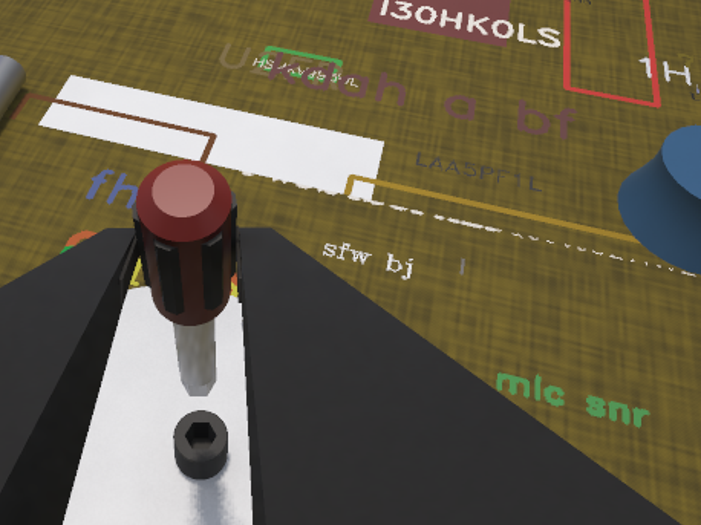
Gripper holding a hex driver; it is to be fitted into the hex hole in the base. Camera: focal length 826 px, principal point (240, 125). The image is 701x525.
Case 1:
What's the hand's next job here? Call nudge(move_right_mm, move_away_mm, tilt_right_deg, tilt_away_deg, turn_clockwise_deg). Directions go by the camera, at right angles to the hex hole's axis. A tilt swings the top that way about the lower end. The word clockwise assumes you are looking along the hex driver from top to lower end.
nudge(0.1, 3.7, 1, 9, 1)
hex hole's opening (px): (200, 435)
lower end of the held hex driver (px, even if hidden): (198, 381)
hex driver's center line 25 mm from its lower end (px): (195, 346)
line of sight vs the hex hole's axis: 24.8°
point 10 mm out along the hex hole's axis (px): (200, 420)
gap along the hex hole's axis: 40.1 mm
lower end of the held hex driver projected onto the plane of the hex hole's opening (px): (200, 447)
